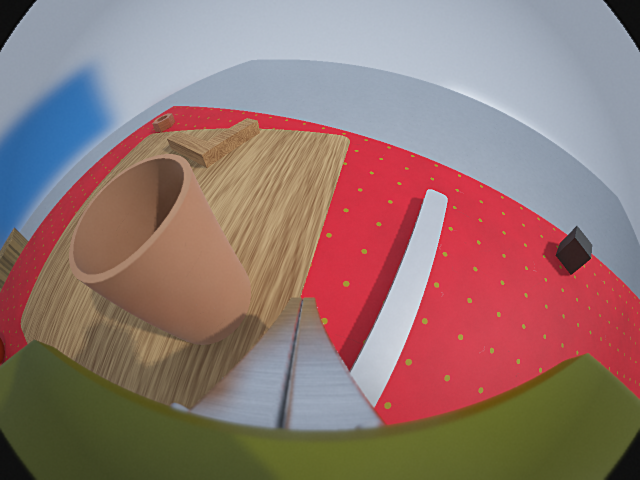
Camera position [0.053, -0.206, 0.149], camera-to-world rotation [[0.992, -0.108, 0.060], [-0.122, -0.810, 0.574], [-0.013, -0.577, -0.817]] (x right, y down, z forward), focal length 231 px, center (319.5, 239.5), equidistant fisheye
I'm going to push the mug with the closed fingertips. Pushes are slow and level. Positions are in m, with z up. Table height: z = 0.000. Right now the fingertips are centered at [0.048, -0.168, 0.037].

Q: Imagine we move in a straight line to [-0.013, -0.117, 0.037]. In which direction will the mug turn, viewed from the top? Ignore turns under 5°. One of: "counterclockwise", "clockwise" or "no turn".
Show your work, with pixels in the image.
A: The push goes from [303, 307] to [204, 239].
In the image, it goes mostly left.
The center of mass is at [169, 264]. Projected to the push's height, it's at [174, 269].
The push's line passes above the center of mass.
Pushing left, above the center of mass, turns it counterclockwise.
Answer: counterclockwise

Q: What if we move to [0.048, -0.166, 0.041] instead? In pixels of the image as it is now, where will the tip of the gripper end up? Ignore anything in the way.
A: [302, 301]

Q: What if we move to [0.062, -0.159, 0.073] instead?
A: [330, 251]

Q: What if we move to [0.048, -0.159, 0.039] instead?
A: [301, 290]

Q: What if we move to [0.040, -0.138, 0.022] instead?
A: [287, 270]

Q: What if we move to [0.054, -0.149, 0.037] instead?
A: [311, 274]

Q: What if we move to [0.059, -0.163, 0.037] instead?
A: [322, 295]

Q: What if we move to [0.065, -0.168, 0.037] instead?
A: [336, 303]

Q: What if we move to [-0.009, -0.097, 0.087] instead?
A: [187, 157]
